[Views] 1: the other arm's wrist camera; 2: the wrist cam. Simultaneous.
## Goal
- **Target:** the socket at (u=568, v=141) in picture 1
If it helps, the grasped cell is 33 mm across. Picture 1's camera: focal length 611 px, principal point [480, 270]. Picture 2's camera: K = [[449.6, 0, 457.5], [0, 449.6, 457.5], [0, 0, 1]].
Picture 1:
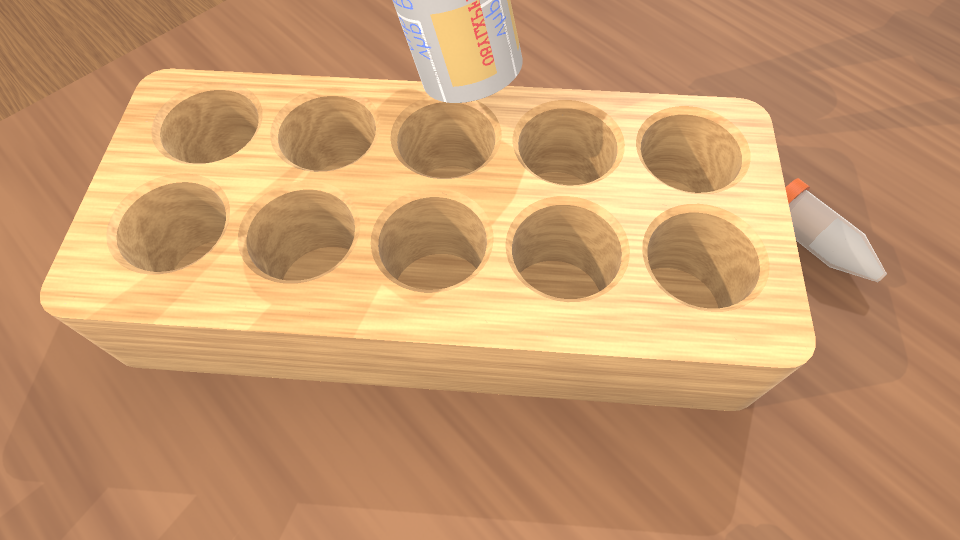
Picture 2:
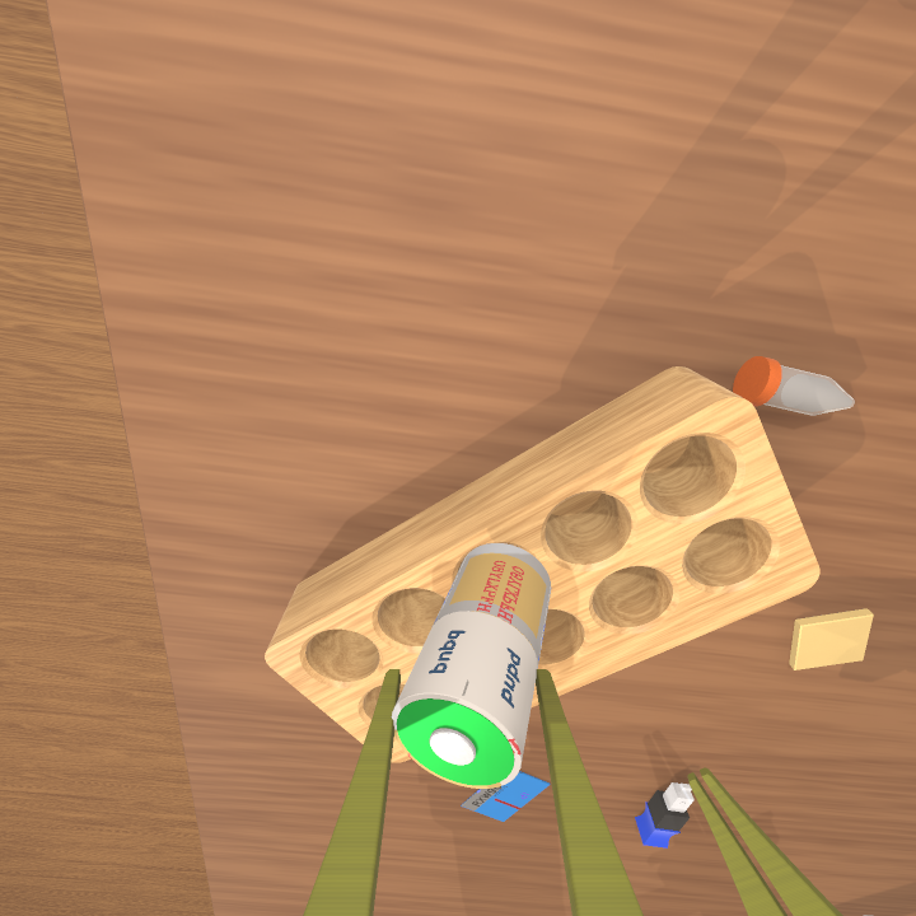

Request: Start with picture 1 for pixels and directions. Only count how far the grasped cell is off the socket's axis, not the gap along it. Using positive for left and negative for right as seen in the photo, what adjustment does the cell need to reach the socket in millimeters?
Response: -33 mm

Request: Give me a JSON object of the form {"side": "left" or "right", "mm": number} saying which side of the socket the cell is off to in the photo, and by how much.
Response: {"side": "left", "mm": 33}

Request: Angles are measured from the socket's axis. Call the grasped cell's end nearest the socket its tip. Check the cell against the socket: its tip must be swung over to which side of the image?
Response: Left

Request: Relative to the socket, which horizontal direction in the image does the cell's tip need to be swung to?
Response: Left

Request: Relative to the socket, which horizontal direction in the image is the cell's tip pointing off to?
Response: Right

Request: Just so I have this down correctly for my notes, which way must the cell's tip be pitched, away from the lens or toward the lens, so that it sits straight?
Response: Away

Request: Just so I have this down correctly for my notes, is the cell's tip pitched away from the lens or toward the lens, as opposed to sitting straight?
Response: Toward

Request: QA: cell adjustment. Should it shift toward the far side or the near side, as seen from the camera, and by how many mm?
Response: Near side, 11 mm

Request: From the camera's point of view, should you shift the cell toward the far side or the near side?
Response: The near side
